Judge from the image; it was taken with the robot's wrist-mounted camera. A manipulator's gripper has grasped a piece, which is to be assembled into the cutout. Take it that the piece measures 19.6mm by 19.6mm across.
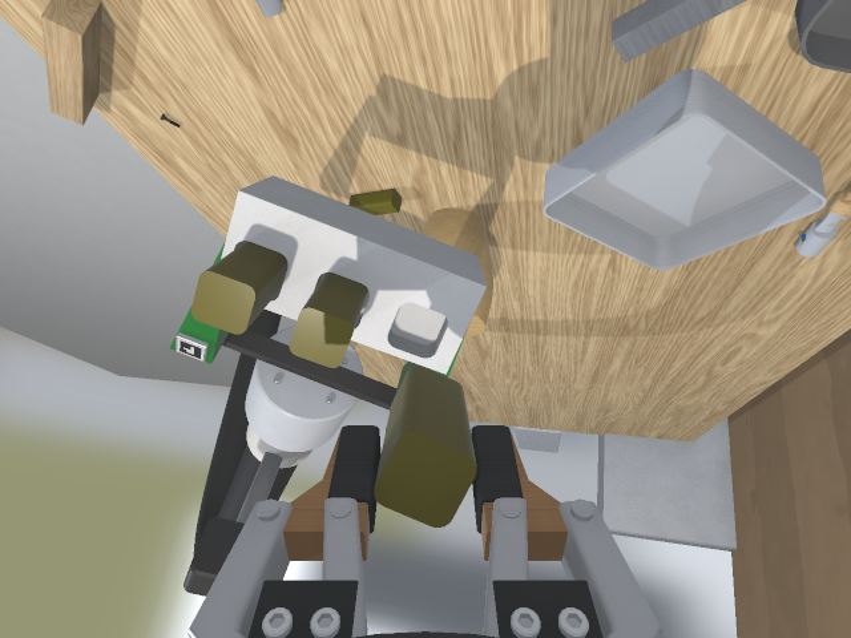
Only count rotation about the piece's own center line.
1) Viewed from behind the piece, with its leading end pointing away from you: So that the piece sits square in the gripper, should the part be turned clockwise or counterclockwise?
counterclockwise
